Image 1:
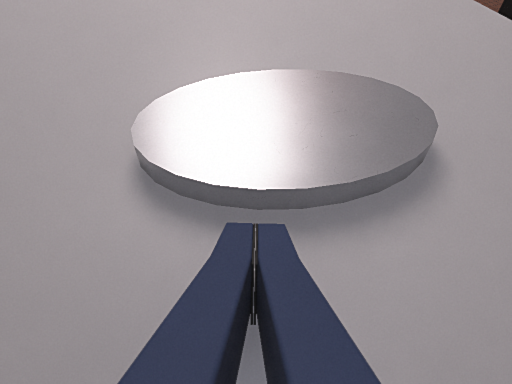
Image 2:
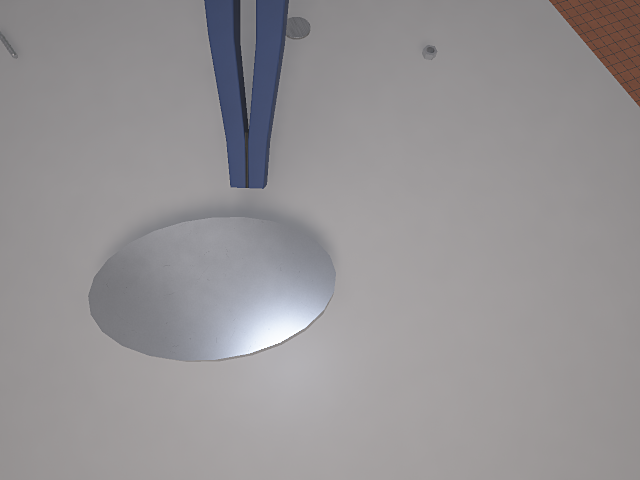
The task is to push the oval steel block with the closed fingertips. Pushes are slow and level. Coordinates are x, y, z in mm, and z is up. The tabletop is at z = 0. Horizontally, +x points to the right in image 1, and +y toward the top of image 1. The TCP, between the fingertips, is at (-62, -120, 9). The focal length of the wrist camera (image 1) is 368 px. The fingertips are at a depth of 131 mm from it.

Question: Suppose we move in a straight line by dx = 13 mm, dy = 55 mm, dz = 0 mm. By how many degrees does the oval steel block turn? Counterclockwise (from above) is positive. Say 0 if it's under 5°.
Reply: 0

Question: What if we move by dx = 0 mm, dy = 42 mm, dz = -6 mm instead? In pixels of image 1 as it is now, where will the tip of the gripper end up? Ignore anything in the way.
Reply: (255, 172)

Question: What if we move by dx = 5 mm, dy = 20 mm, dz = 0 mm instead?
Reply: (267, 202)
